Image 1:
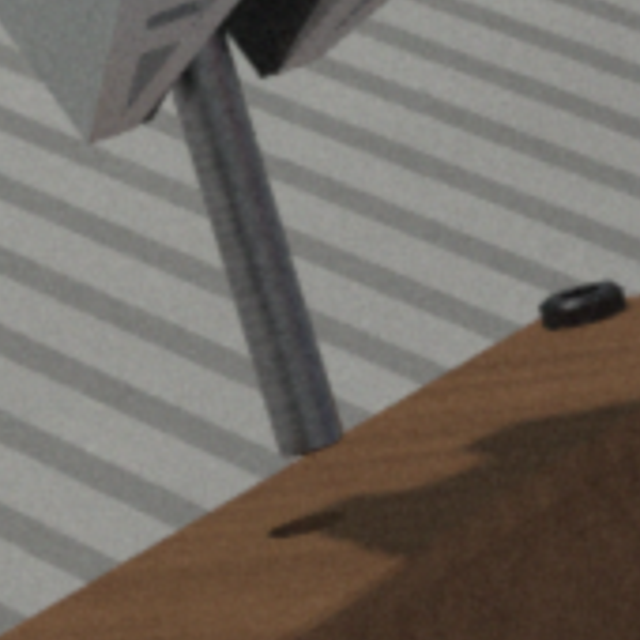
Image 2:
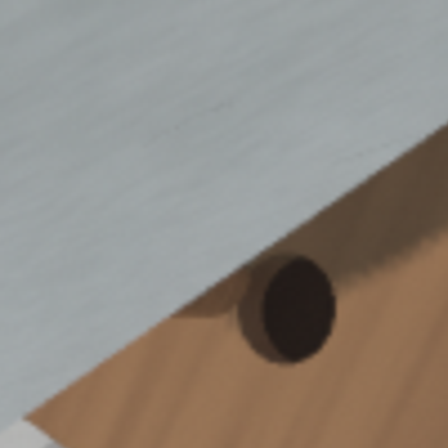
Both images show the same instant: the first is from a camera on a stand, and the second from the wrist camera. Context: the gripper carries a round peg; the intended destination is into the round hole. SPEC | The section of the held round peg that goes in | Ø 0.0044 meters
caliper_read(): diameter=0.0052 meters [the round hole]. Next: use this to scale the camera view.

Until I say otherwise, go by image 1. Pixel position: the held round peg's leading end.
[313, 448]

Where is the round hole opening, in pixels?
[306, 525]

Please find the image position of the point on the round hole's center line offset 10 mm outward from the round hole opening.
[267, 376]

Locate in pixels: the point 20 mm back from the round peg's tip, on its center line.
[223, 147]

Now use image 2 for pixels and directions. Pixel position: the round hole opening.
[286, 308]

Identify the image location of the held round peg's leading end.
[212, 269]

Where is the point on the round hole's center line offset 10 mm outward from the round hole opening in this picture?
[160, 297]

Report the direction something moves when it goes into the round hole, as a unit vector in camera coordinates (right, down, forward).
[0.72, 0.09, 0.68]

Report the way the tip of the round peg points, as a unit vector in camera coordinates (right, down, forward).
[0.76, 0.05, 0.65]

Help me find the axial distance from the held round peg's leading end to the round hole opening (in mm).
4.6 mm

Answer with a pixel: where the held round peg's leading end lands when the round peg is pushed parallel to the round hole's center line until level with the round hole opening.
[267, 275]

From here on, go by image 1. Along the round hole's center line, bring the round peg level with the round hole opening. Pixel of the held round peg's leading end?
[331, 515]

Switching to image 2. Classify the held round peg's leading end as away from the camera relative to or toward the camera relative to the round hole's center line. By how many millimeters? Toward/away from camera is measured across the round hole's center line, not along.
Away, 1.1 mm

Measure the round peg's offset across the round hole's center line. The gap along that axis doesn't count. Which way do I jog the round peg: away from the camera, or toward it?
toward

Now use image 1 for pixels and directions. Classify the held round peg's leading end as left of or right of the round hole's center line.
Right

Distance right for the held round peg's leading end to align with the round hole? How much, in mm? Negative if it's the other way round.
-1.6

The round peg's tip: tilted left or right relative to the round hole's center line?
Right

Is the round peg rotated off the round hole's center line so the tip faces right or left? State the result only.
Right
